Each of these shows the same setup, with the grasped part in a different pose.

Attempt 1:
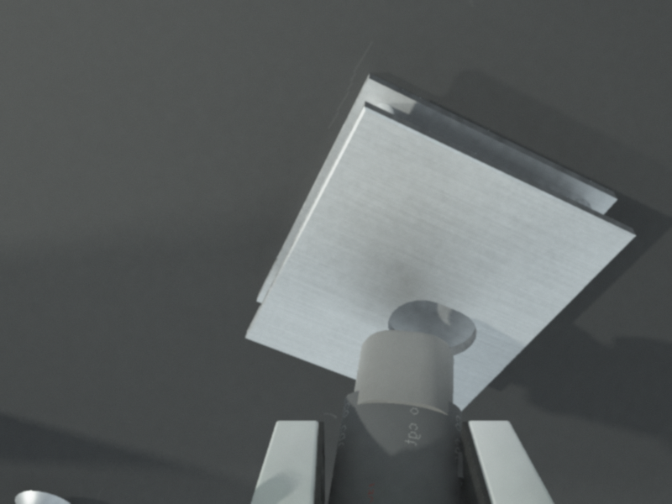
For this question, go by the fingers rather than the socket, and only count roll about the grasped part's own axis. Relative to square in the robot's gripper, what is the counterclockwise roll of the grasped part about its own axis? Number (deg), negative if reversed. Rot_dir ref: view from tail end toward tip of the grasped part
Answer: 1.5
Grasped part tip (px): (407, 351)

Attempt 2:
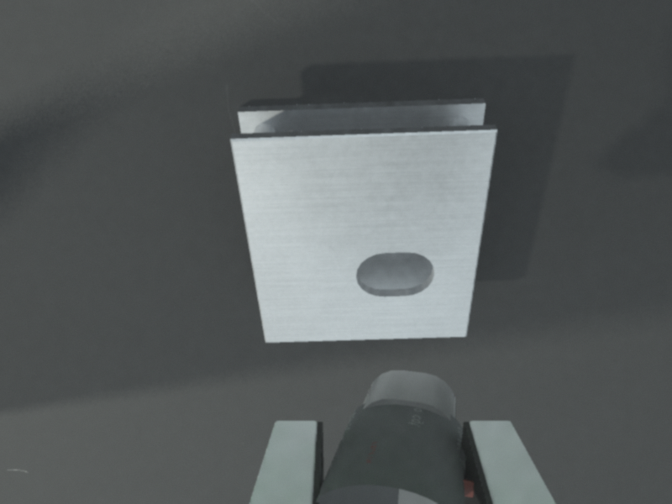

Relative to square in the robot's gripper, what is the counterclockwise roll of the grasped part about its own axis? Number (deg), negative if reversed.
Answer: -3.0
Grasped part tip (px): (411, 400)

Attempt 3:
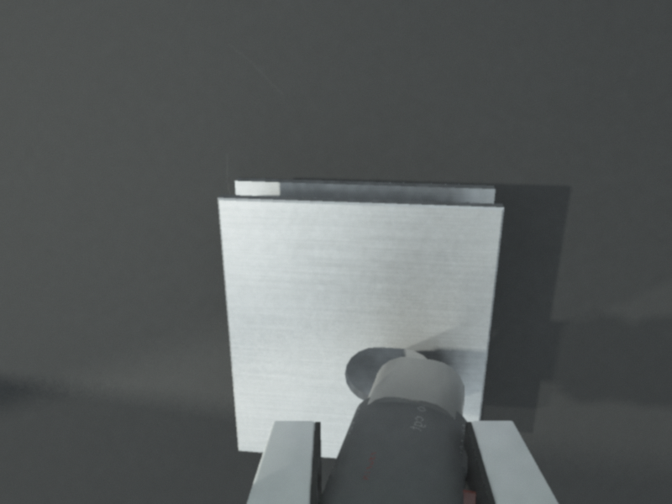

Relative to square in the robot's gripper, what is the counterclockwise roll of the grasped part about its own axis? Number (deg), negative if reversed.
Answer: -0.6
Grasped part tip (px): (420, 385)

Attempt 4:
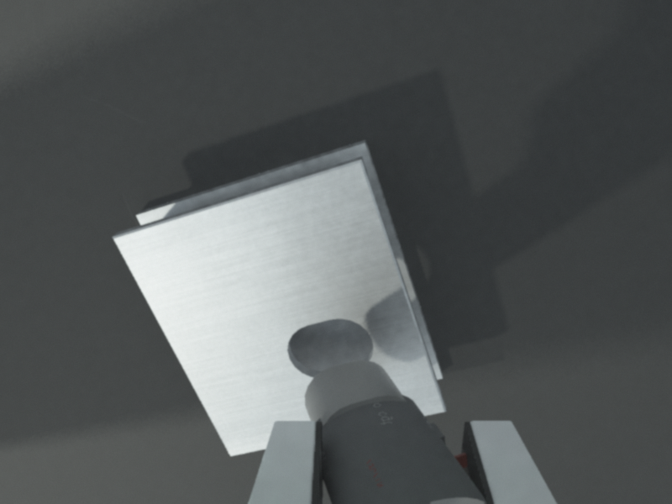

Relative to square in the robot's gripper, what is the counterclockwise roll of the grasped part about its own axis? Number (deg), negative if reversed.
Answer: 8.9
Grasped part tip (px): (346, 391)

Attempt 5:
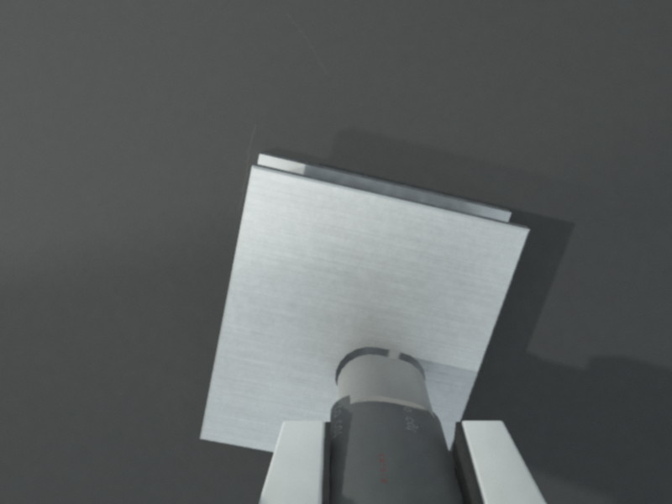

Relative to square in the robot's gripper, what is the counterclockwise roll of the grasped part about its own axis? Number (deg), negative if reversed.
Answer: -13.5
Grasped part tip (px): (381, 383)

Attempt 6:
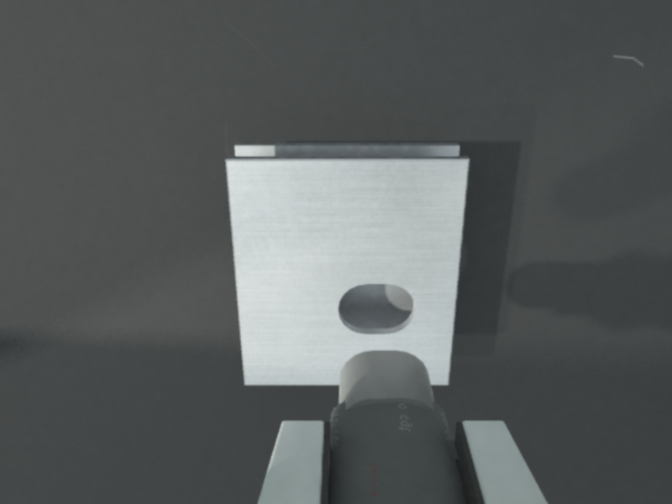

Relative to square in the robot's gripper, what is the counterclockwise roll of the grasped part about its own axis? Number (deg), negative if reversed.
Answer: 0.0
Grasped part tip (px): (383, 376)

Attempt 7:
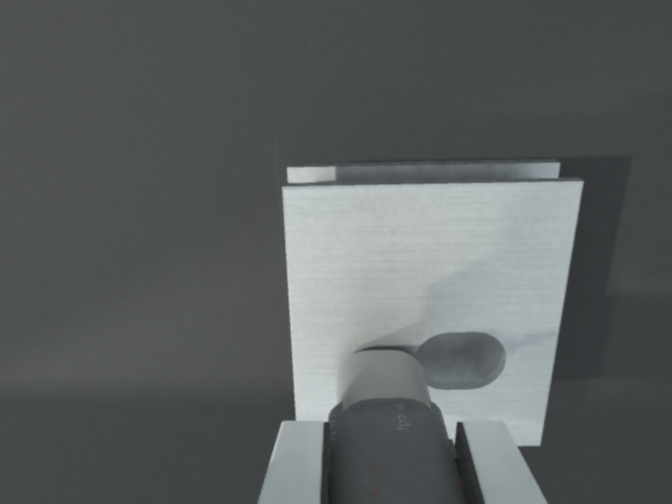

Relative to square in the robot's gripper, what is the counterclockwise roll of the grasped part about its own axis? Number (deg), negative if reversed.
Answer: 0.0
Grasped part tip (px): (379, 376)

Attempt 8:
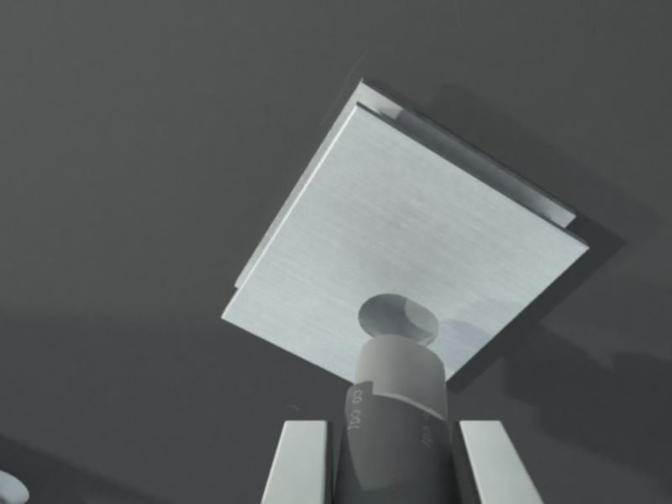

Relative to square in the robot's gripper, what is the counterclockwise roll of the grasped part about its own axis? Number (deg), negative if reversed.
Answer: -29.3
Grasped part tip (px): (401, 362)
